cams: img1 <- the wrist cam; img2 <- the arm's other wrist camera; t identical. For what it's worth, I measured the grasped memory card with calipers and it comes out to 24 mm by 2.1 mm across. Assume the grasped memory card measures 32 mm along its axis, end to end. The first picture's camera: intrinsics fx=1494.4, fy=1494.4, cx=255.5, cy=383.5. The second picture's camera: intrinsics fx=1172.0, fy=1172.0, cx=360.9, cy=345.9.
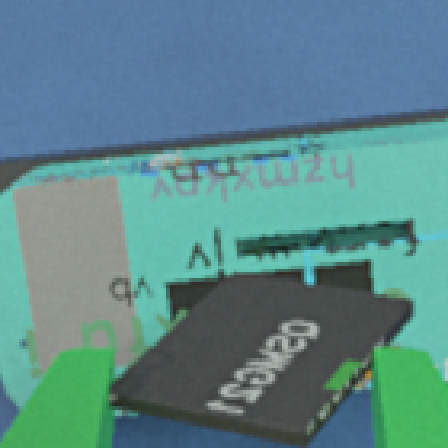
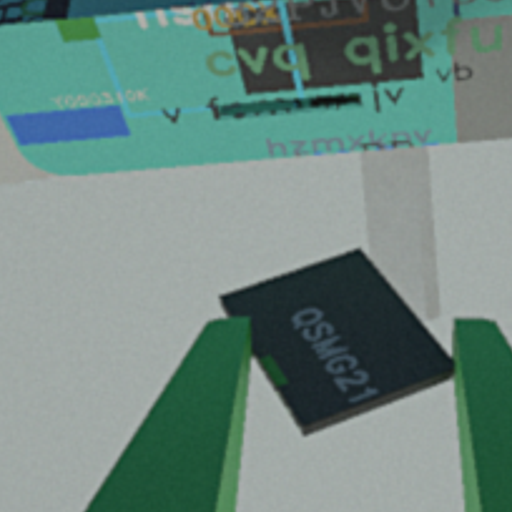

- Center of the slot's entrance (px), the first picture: [323, 240]
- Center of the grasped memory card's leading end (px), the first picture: [322, 291]
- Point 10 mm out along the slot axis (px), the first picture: [325, 252]
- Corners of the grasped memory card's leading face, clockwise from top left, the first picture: [234, 270], [415, 298], [415, 314], [235, 285]
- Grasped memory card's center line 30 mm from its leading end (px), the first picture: [209, 410]
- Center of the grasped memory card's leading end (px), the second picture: [290, 275]
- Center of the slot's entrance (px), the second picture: [288, 106]
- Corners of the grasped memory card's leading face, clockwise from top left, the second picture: [217, 294], [359, 246], [360, 256], [219, 305]
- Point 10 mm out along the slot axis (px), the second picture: [286, 149]
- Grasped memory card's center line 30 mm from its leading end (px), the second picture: [376, 393]
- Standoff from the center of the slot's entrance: 36.5 mm
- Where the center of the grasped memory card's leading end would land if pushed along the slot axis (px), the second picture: [295, 107]
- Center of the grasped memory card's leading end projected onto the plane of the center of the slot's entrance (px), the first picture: [314, 239]

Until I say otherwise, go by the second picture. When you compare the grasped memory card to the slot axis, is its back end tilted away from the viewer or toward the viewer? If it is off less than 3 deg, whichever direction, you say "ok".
Toward

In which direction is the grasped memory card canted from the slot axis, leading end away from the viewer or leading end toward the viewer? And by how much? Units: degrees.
Away, 18 deg

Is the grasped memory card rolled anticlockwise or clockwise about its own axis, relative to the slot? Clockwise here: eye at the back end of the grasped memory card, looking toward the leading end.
Clockwise

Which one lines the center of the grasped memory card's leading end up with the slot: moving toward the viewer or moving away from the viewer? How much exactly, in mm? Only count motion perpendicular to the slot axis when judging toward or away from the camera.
0.0 mm

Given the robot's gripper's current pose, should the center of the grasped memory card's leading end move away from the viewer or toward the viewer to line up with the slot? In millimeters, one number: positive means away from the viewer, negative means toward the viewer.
0.0

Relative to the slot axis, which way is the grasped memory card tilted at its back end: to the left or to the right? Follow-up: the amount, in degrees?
Right, 24 deg

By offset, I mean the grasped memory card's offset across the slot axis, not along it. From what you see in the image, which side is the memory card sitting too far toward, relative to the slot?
The right
